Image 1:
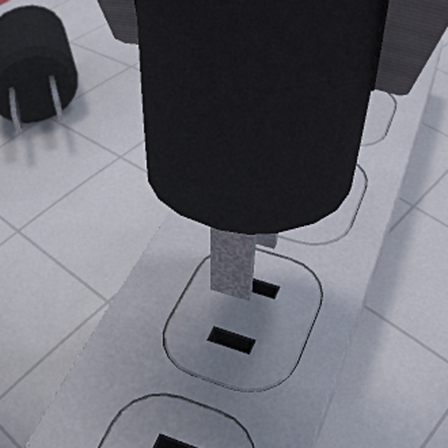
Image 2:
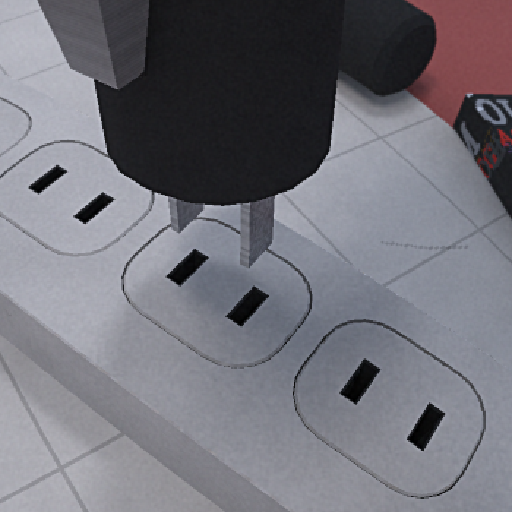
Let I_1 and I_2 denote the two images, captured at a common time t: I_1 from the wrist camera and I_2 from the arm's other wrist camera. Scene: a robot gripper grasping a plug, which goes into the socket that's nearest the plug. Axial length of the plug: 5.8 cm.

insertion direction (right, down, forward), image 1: [0.00, 0.50, 0.86]
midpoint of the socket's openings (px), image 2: [217, 286]
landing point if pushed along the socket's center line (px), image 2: [216, 286]
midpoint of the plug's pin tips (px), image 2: [221, 237]
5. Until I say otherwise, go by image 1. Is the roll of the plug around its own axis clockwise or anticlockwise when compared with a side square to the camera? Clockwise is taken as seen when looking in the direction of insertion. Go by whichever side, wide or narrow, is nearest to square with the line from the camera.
clockwise
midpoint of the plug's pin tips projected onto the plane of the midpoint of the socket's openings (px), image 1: [244, 312]
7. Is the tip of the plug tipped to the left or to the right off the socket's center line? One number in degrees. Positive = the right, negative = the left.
-2
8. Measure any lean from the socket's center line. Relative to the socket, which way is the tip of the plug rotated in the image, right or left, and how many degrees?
Left, 2 degrees
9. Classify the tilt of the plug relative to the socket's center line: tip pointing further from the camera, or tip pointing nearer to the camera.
nearer
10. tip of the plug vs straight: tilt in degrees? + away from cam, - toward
-6°
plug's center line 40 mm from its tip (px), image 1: [260, 31]
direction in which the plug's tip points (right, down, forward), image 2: [0.06, 0.56, 0.83]
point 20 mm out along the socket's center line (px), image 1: [245, 235]
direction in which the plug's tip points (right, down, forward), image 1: [-0.05, 0.59, 0.81]
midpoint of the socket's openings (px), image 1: [244, 312]
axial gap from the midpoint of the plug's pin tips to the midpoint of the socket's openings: 13 mm
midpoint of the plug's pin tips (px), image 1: [244, 267]
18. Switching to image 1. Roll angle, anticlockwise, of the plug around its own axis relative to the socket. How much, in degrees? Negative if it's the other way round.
1
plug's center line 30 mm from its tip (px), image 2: [215, 64]
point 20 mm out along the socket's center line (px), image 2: [224, 203]
